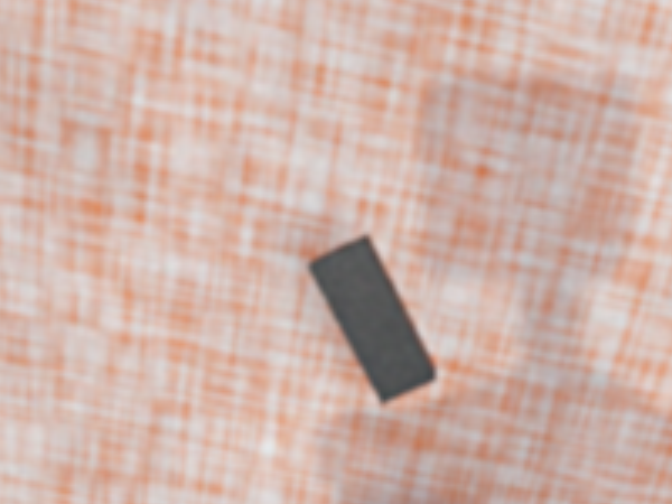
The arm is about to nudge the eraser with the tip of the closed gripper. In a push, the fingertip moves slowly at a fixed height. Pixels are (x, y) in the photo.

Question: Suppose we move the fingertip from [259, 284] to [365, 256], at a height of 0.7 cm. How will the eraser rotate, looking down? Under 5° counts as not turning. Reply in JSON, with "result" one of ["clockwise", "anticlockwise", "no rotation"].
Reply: {"result": "clockwise"}
